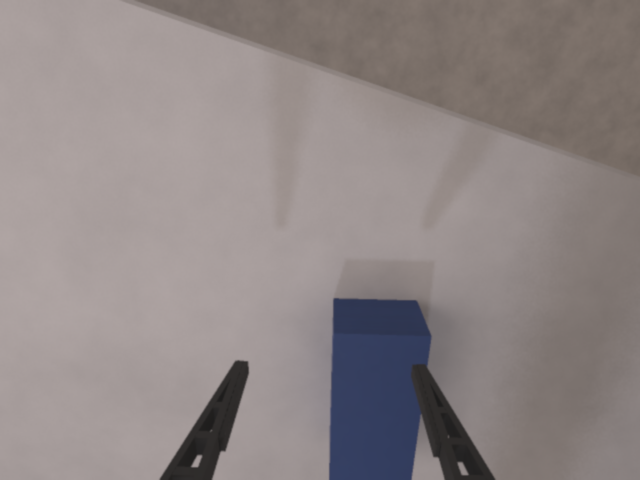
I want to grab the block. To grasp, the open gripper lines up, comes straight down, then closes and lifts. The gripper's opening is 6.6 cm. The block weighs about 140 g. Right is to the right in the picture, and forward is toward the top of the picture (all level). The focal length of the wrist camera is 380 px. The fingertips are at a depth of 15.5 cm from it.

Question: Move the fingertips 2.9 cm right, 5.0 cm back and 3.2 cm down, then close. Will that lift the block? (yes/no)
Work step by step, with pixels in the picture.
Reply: Open fingertips: [320, 402] and [445, 405]
Their height above the table: 2.6 cm
Way in: clear.
The fingers overlap it by 0.7 cm from their tips.
Width at the pads: 4.5 cm
Once gripped, the pads press on it head-on.
Weight: about 140 g
Center of mass: [372, 392], 0.1 cm horizontally from the middle of where it's gripped
The pads can hold that.
Answer: yes

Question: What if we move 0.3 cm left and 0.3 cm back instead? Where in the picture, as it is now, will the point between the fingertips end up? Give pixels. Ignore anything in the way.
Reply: [321, 373]

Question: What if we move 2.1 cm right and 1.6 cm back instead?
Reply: [379, 400]

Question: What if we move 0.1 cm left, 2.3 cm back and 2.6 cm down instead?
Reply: [327, 370]

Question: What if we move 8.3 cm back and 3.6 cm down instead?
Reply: [328, 442]

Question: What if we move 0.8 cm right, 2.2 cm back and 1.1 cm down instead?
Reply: [347, 391]

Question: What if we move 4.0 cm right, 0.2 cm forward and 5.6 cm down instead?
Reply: [404, 297]
